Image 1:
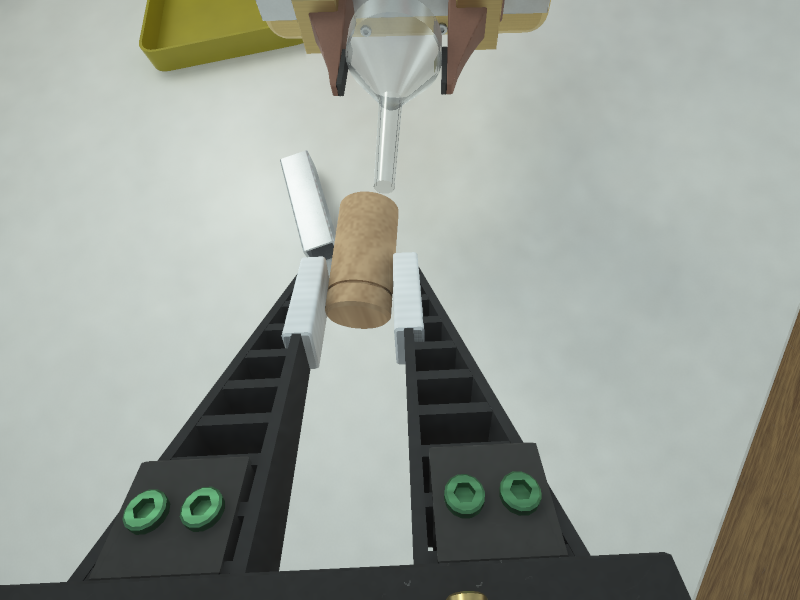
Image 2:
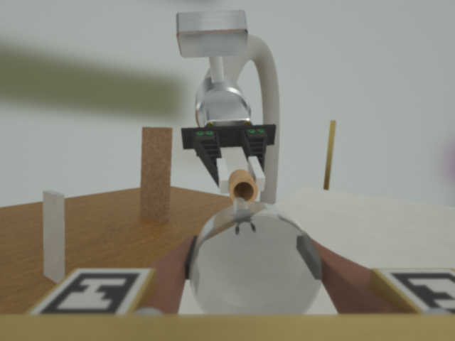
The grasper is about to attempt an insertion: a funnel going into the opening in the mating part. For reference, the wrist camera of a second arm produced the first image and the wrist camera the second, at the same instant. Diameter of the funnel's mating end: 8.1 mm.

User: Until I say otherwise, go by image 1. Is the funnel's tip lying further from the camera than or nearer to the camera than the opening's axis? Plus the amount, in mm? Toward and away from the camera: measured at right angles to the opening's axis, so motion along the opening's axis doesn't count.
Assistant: 3 mm further
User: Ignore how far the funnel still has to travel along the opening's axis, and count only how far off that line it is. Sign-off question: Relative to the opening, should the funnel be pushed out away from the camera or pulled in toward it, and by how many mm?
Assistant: In toward the camera, 3 mm
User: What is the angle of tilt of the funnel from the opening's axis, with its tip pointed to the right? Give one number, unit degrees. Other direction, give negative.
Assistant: 1
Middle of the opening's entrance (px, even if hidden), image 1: (369, 210)
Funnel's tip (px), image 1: (384, 187)
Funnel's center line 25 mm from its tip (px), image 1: (388, 127)
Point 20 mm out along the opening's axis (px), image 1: (375, 157)
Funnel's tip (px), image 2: (239, 203)
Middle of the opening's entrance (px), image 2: (243, 191)
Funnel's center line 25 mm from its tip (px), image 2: (243, 219)
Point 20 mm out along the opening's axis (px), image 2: (246, 201)
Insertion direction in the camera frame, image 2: [0.00, -0.15, 0.99]
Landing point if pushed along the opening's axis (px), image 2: (238, 197)
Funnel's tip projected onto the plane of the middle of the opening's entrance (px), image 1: (381, 217)
